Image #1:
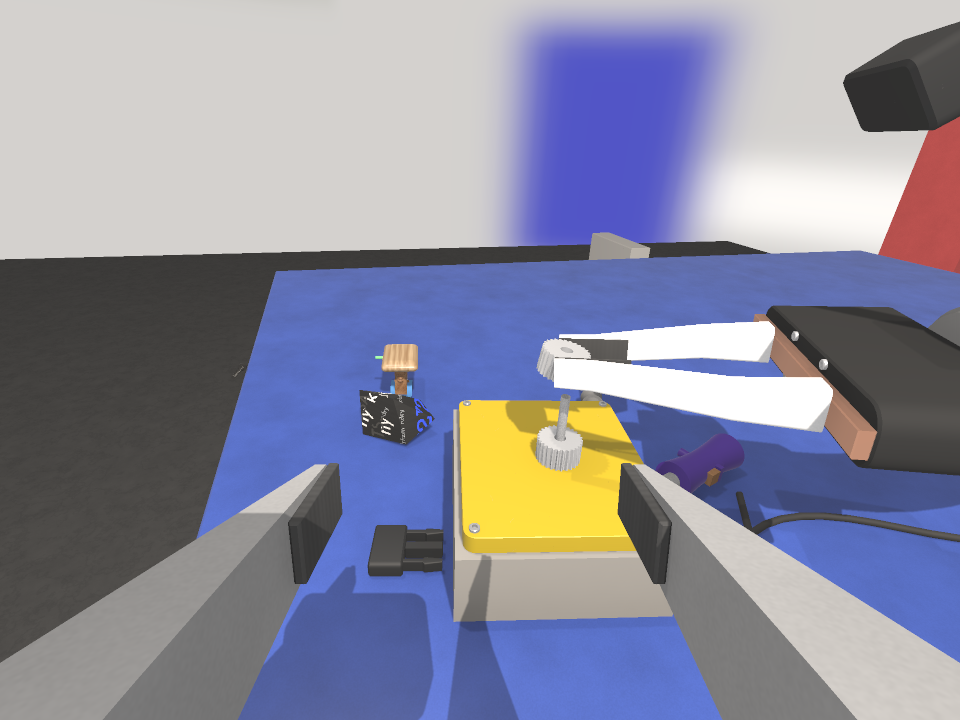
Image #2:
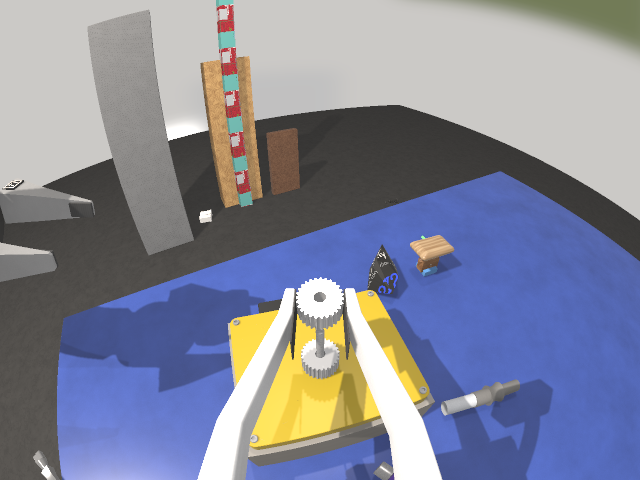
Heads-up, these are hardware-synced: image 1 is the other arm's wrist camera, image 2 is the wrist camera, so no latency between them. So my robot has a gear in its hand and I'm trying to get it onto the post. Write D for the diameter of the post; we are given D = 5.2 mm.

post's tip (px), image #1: (565, 396)
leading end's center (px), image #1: (560, 372)
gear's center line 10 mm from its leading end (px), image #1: (565, 356)
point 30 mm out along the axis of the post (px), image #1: (572, 346)
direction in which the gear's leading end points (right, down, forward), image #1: [-0.19, 0.87, 0.46]
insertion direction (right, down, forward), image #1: [-0.04, 0.90, 0.43]
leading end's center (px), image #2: (320, 309)
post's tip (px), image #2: (320, 330)
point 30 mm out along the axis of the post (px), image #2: (319, 298)
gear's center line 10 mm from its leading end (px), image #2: (319, 300)
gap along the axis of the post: 14.1 mm
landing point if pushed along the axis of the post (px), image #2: (320, 324)
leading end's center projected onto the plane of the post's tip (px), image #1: (557, 395)

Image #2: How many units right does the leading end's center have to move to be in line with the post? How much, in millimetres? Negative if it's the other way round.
-0.2

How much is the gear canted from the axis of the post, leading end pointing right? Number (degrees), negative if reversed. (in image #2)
1

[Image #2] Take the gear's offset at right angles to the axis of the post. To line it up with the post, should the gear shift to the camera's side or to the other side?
the camera's side

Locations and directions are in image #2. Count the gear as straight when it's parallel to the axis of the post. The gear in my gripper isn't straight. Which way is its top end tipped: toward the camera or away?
Toward the camera.

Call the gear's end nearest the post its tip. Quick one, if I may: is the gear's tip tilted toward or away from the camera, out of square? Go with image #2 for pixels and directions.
Away
